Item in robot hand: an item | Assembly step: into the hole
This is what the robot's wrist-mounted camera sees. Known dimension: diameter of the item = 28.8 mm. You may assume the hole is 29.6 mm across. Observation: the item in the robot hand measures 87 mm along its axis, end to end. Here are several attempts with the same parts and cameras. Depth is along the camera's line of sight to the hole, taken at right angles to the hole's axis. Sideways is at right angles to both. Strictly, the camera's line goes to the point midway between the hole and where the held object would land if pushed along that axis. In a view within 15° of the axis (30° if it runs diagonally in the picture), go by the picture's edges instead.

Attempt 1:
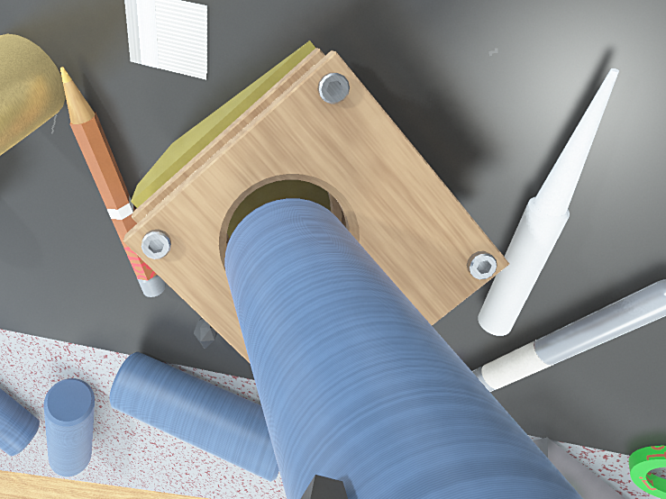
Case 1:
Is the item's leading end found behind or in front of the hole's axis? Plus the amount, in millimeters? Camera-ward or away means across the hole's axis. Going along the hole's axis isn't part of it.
1.0 mm behind
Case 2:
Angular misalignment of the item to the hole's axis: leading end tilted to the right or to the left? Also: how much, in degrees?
3° left
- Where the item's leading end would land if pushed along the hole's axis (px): [283, 249]
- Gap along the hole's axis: 3.6 mm

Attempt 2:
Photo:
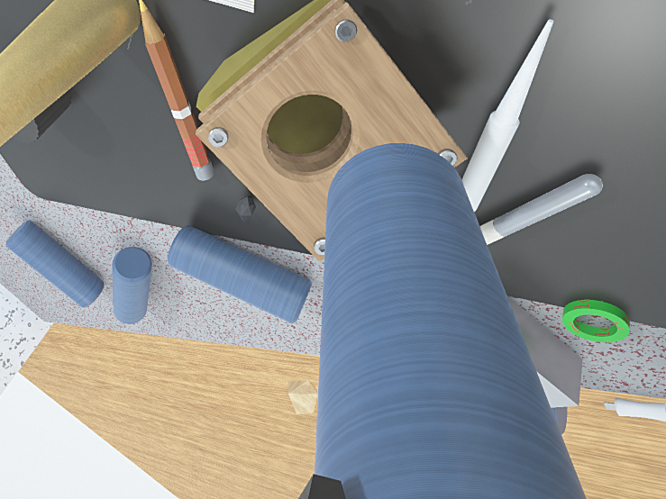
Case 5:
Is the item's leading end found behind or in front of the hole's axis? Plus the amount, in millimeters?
6.7 mm in front
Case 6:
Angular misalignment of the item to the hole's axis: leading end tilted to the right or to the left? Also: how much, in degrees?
10° right
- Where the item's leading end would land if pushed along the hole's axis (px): [340, 104]
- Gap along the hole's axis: 67.8 mm

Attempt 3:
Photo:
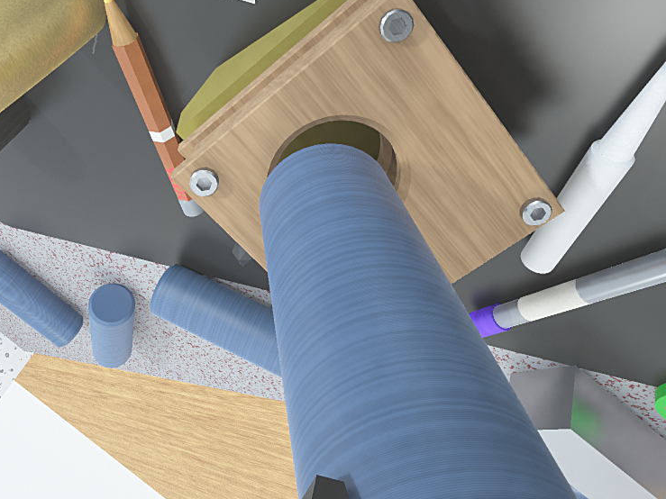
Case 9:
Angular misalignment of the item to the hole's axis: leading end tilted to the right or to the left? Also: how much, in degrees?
1° left
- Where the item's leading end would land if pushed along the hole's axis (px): [319, 186]
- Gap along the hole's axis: 6.7 mm

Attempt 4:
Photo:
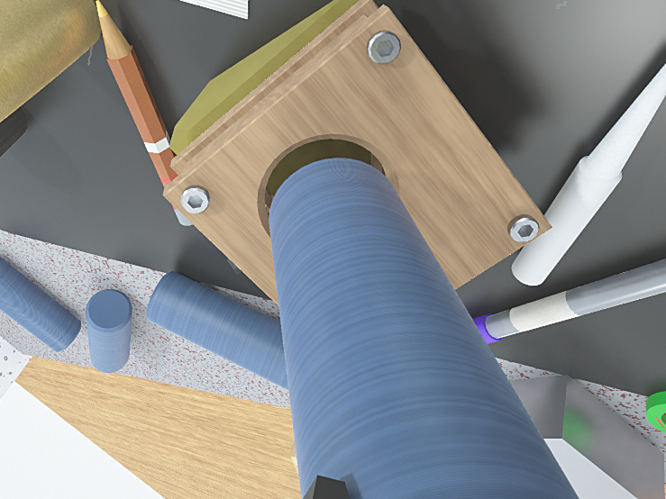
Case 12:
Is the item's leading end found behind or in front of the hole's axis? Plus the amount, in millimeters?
0.0 mm
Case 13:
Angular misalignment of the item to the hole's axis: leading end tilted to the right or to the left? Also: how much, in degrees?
0°
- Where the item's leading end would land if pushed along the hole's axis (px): [328, 200]
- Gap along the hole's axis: 6.3 mm

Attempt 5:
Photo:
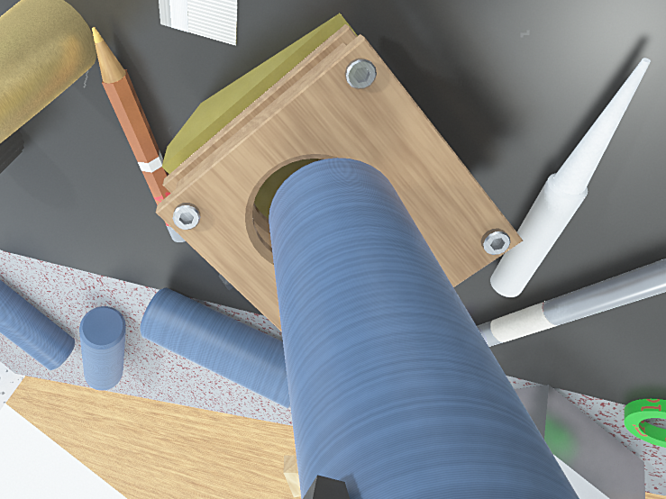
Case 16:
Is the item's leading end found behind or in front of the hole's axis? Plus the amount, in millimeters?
5.6 mm in front
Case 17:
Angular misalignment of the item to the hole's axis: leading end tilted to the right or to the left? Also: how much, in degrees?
1° right
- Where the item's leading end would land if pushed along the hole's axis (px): [323, 191]
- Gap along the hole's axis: 12.0 mm

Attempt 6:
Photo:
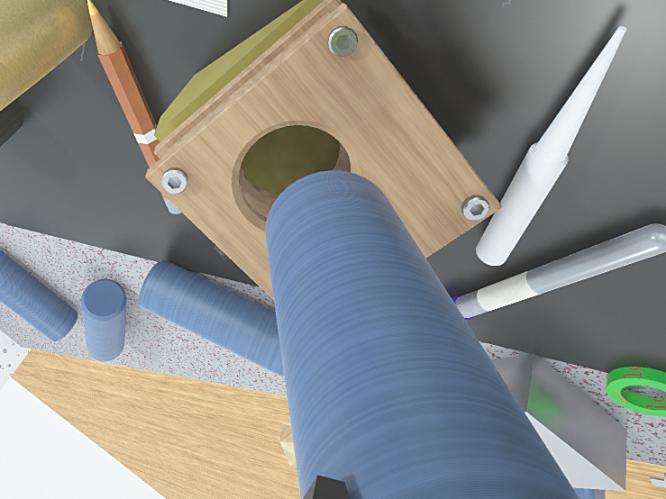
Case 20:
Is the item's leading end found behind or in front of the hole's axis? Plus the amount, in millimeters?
3.3 mm behind
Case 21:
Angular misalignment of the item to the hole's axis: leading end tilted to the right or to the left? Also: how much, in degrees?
1° left
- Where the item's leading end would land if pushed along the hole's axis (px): [316, 188]
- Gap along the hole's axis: 19.4 mm

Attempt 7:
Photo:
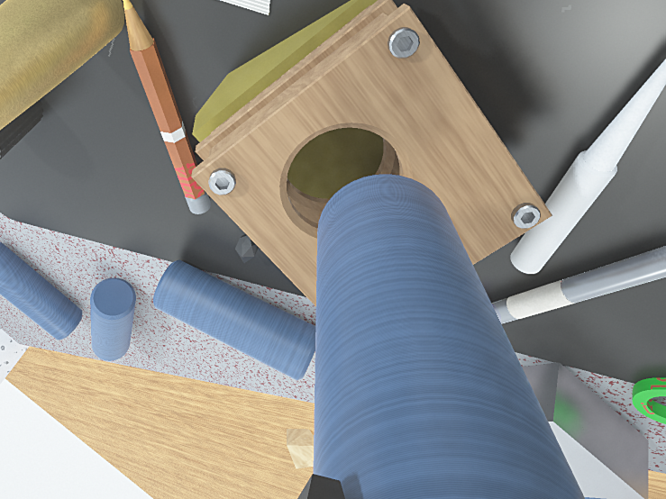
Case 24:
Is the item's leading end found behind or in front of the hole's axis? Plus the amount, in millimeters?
5.0 mm behind
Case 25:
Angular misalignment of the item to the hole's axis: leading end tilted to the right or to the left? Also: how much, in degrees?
6° right
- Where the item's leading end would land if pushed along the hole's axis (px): [365, 196]
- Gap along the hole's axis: 17.1 mm

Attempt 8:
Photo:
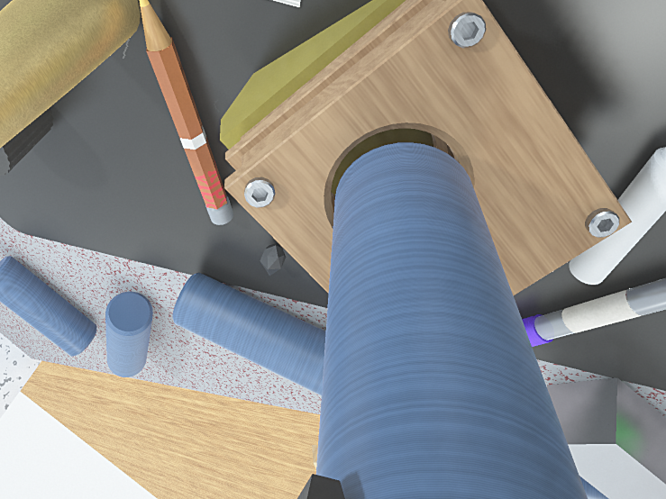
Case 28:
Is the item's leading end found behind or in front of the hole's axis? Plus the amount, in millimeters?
0.1 mm in front
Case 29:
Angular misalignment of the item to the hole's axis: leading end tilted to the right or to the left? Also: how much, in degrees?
12° right
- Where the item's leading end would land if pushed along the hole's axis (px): [398, 193]
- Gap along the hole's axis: 2.7 mm
